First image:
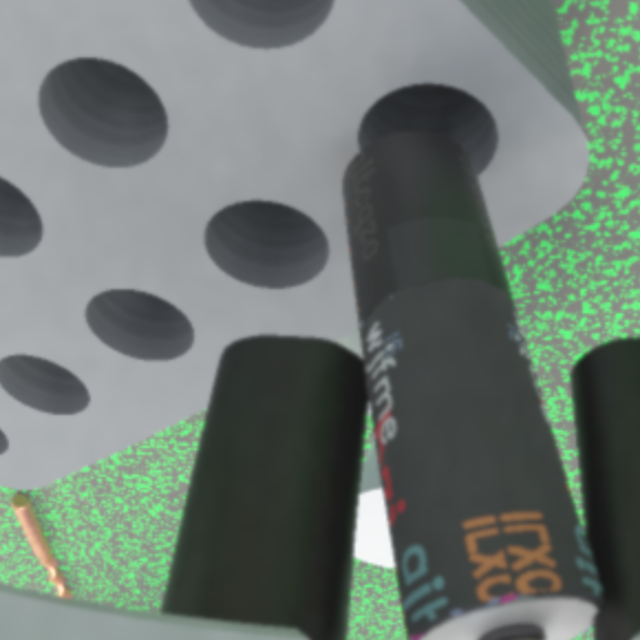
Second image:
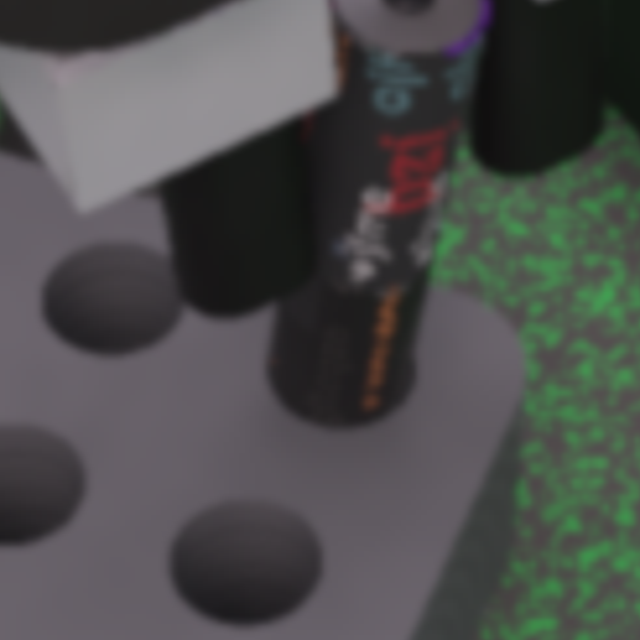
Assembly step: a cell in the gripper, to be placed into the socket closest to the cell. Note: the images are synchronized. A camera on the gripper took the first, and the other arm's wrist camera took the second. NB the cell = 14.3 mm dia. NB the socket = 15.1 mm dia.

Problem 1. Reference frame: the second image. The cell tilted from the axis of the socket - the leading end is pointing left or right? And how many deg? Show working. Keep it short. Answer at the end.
Leading end at [336, 375]
30 mm back along its center line: [376, 162]
If it were straight, that would be at [333, 170]
The difference has a component of 43.0 px right
At about 10.99 px/mm, that's 43.0 / 10.99 = 3.9 mm
Its back end leans asin(3.9 / 30) = 7° that way, so its leading end points left
Answer: left, 7 degrees
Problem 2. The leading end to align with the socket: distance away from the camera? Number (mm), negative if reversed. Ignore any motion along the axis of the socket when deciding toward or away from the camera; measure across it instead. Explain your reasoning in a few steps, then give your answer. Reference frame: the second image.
The second image: leading end at [336, 375], socket at [342, 369]
The first image: leading end at [408, 180], socket at [428, 140]
Let g be the gap along the axis, d the offset away from the second image's camera, and s the offset to the right in the second image
s ≈ -0.6 mm
In the second image it looks -0.6 mm out along the axis: 0.62 g + 0.79 d = -0.6
In the first image it looks 4.3 mm out along the axis: 0.62 g - 0.69 d + 0.37 s = 4.3
Solving: g = 3.4 mm, d = -3.5 mm
Answer: 3.5
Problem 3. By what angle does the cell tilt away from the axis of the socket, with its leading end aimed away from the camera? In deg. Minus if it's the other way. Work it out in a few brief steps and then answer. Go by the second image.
Leading end at [336, 375]
30 mm back along its center line: [376, 162]
If it were straight, that would be at [333, 170]
The difference has a component of 9.7 px away from the camera
At about 8.38 px/mm, that's 9.7 / 8.38 = 1.2 mm
Its back end leans asin(1.2 / 30) = 2° that way, so its leading end points towards the camera
Answer: -2
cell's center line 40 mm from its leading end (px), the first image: [481, 519]
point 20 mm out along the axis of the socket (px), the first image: [431, 277]
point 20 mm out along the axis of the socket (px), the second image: [340, 238]
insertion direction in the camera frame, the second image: [0.01, 0.50, 0.87]
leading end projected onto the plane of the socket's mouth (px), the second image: [336, 396]
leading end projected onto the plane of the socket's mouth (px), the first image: [408, 160]
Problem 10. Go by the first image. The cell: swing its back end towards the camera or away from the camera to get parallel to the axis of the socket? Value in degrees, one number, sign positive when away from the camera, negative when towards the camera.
-1
